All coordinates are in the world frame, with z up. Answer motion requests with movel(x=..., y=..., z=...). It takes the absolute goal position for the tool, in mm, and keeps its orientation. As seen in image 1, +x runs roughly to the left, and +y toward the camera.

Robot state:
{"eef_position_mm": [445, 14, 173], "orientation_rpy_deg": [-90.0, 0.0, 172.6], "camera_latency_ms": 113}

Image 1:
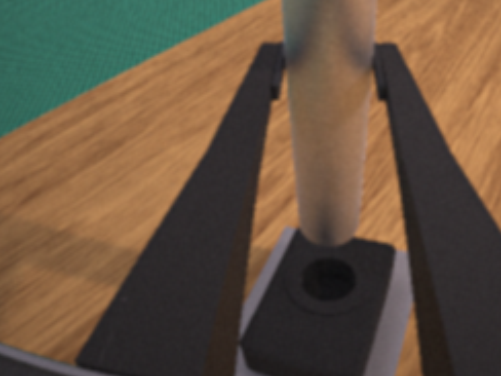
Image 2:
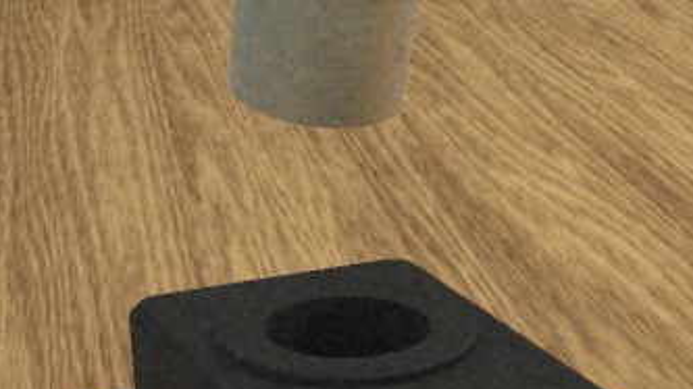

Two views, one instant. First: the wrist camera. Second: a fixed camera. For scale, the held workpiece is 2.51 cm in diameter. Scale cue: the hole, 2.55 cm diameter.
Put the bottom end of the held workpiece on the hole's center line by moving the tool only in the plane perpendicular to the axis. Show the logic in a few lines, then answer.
Now at [445, 14, 173]
Move by [1, 7, 0]
x: 445 + 1 = 446
y: 14 + 7 = 21
z: 173 + 0 = 173
Answer: movel(x=446, y=21, z=173)
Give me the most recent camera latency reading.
113 ms
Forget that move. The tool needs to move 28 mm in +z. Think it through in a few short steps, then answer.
Now at [445, 14, 173]
Move by [0, 0, 28]
x: 445 + 0 = 445
y: 14 + 0 = 14
z: 173 + 28 = 201
Answer: movel(x=445, y=14, z=201)
